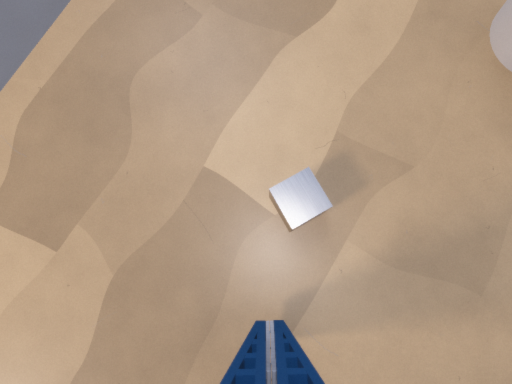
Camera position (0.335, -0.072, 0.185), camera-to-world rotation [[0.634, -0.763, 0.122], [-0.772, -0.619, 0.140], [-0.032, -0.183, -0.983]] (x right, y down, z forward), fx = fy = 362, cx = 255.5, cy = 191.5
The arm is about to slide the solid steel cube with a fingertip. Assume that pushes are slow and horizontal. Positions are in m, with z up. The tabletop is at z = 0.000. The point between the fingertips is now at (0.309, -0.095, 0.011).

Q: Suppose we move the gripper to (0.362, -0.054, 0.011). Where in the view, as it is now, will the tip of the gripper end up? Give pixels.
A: (273, 190)

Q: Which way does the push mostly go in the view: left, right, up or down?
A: up

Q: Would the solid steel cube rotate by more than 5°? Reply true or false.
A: true

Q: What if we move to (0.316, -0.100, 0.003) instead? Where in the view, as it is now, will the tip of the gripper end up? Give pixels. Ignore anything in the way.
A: (289, 327)
